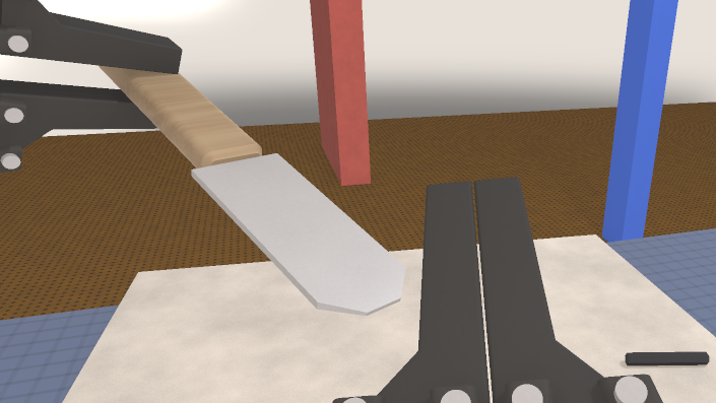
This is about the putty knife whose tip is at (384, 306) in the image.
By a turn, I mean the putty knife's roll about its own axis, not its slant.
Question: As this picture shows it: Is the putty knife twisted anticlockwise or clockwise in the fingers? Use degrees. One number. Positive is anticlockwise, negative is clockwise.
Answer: 12
